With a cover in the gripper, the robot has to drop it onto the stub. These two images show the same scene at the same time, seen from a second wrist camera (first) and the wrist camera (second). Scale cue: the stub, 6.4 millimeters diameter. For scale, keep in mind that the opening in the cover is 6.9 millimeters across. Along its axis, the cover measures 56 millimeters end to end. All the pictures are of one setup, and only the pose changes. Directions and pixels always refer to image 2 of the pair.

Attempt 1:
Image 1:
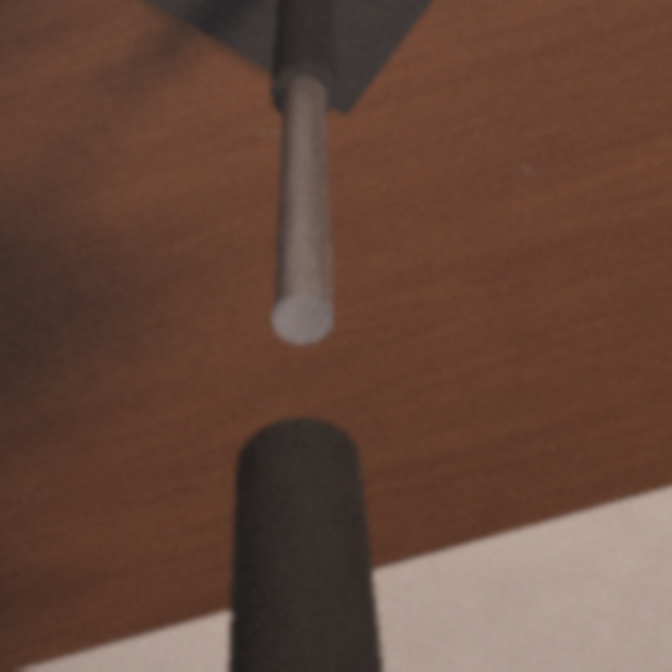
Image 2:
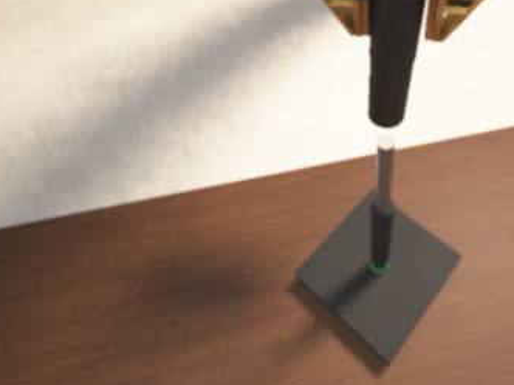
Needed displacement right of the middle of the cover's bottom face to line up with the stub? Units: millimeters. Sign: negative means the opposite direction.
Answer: +0.4
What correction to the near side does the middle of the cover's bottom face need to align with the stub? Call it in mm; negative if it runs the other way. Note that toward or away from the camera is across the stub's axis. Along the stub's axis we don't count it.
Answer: -1.8
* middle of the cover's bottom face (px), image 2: [386, 114]
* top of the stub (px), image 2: [386, 141]
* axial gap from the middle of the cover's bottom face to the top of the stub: 16.1 mm

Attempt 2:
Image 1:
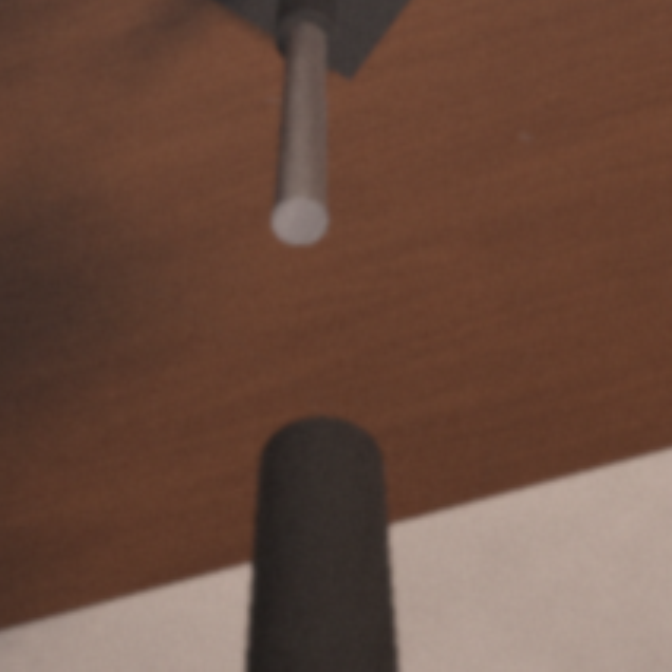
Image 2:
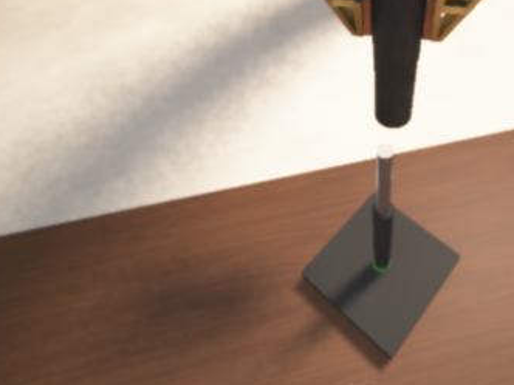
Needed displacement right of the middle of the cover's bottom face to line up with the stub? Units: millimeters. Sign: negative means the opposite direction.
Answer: -2.1
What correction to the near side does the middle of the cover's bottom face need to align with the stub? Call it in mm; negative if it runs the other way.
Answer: -5.6
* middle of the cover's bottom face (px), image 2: [393, 114]
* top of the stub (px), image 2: [385, 150]
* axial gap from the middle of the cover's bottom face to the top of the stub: 27.5 mm

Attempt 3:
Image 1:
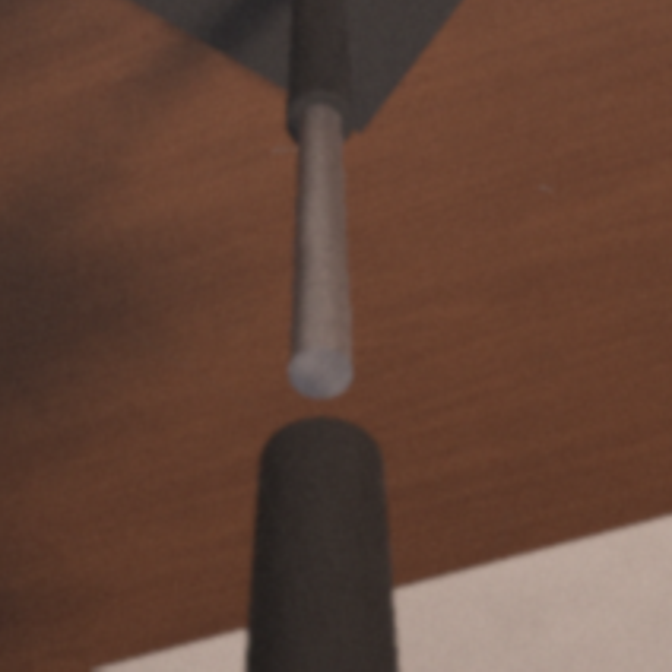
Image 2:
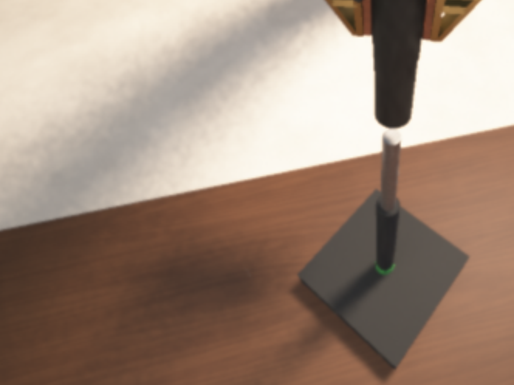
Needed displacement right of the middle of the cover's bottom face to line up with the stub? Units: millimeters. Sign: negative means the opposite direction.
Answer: 0.0
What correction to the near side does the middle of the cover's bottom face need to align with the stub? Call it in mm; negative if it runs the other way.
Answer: +0.2
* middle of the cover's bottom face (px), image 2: [393, 114]
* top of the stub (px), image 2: [391, 136]
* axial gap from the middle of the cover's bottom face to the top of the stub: 10.7 mm

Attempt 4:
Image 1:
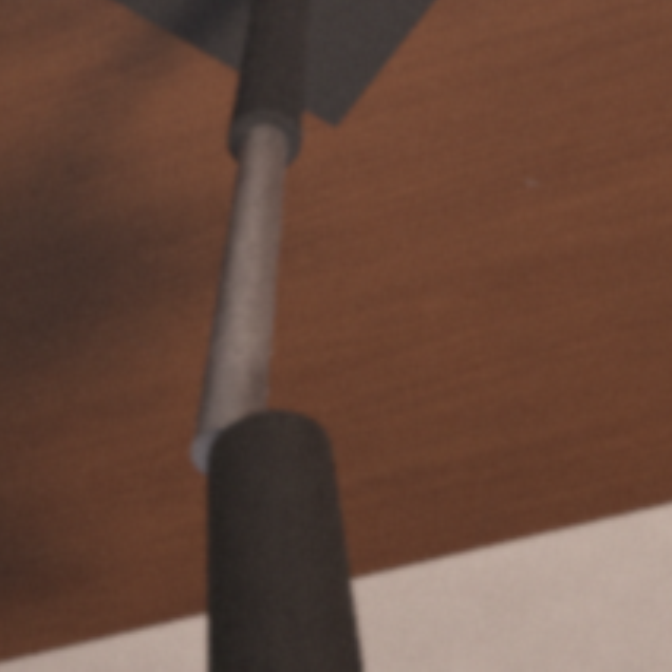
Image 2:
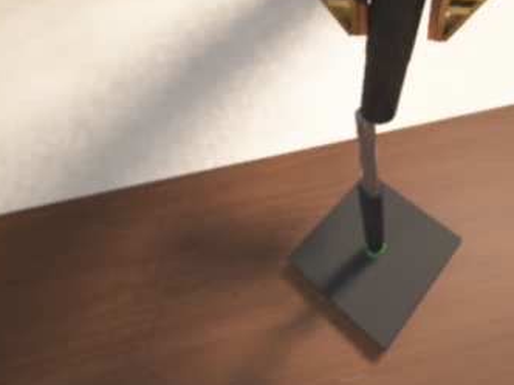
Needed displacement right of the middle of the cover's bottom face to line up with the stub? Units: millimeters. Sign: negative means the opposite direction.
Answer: -4.1
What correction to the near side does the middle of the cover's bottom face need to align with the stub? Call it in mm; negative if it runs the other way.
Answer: +0.4
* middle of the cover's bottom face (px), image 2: [378, 110]
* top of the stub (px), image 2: [364, 113]
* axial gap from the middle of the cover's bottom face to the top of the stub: 0.8 mm

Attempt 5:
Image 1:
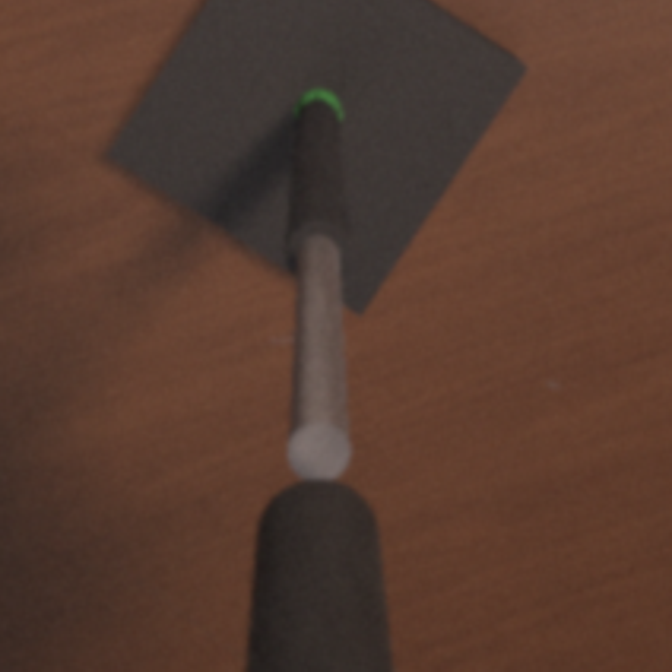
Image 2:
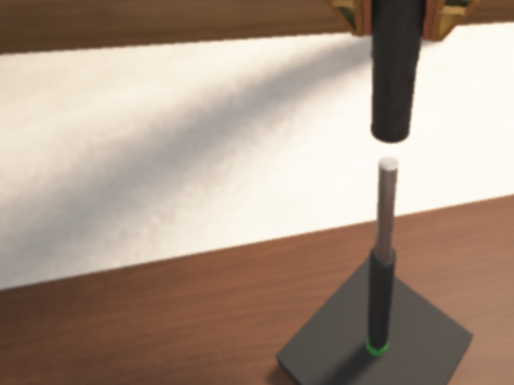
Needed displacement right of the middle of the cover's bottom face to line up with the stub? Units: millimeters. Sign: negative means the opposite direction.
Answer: +0.1
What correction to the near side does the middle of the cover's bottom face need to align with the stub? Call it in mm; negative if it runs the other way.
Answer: 0.0
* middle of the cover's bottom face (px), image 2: [390, 131]
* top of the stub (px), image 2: [388, 163]
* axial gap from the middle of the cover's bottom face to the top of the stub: 12.1 mm

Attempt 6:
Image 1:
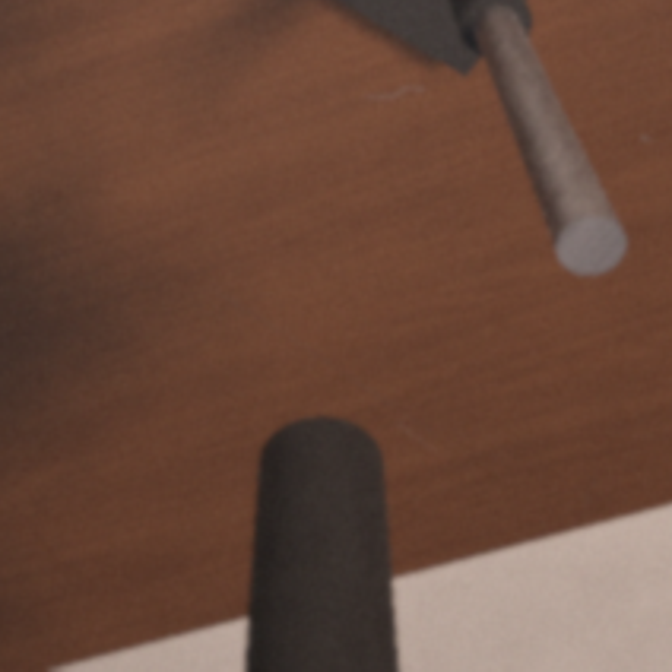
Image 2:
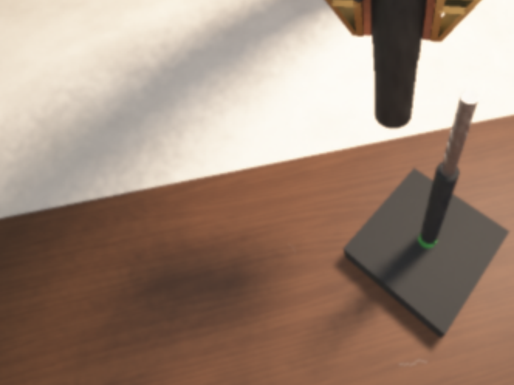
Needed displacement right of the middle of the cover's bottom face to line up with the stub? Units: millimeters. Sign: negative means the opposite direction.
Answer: +22.5
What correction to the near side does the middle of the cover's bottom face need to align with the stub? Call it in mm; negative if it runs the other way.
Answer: -20.0
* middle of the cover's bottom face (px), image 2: [393, 114]
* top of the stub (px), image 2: [469, 96]
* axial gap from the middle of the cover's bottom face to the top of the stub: 7.8 mm
